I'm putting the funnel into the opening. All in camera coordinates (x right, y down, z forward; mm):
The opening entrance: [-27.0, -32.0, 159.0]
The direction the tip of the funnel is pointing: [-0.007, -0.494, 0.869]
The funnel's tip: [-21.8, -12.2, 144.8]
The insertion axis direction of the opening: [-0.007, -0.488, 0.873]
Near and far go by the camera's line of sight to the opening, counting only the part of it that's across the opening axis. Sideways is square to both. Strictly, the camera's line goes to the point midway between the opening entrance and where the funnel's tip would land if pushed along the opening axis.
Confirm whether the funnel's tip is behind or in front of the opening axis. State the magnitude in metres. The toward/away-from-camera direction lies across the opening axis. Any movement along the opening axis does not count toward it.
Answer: 0.0076 m behind

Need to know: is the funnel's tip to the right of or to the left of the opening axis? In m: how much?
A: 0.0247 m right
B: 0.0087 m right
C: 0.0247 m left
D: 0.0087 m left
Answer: B

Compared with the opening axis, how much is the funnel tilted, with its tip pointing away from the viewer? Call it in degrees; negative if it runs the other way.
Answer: -0.4

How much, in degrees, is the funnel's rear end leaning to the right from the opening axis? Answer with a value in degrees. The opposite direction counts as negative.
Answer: 0.2
